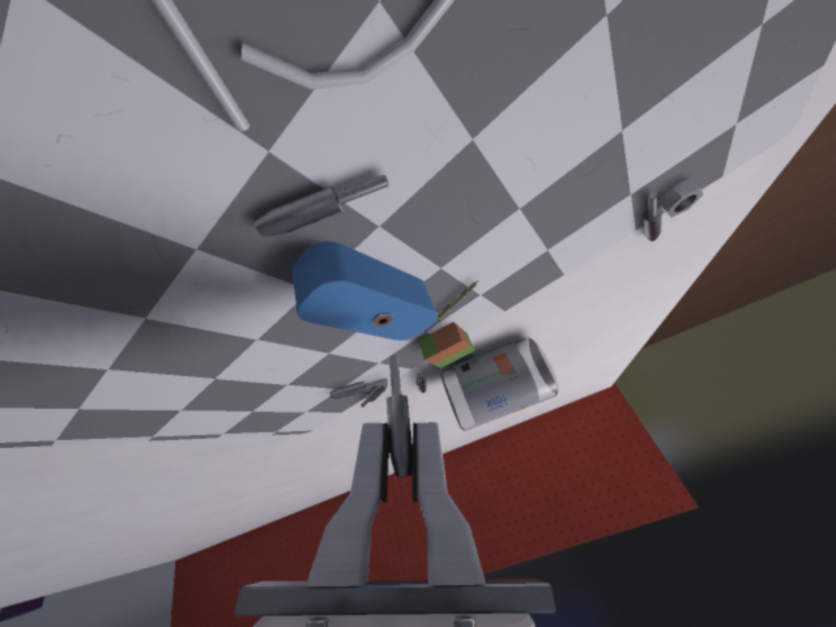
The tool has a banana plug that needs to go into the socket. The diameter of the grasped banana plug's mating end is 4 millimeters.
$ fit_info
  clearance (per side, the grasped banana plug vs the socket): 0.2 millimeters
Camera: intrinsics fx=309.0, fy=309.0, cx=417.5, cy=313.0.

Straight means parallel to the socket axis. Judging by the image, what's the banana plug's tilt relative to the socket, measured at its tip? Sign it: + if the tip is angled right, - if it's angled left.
11°
